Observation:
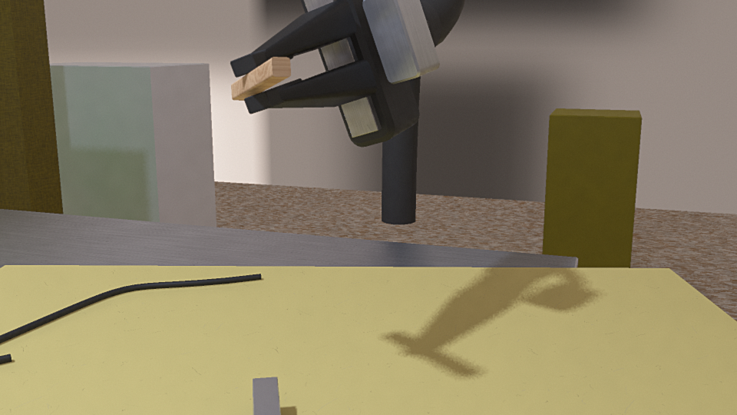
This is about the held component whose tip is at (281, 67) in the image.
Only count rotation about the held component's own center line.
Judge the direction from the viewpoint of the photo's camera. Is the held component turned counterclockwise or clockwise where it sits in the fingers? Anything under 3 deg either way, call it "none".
Clockwise
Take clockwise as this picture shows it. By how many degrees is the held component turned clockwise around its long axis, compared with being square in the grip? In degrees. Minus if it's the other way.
19
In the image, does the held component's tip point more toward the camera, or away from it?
Toward
